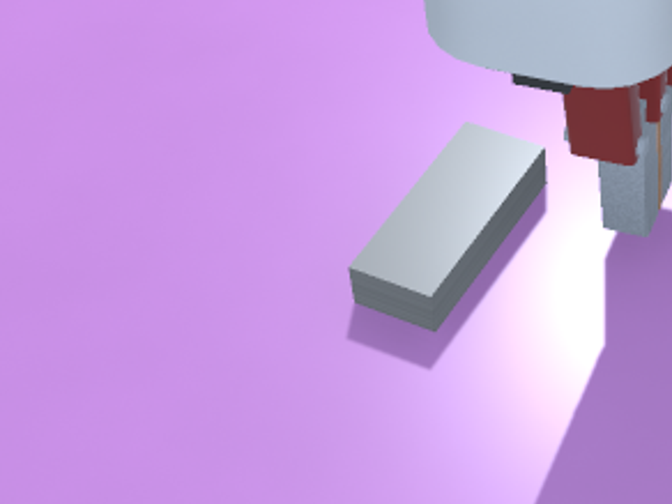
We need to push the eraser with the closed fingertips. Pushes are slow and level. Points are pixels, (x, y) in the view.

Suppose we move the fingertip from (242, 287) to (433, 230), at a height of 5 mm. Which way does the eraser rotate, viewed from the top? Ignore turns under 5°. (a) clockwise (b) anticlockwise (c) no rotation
b
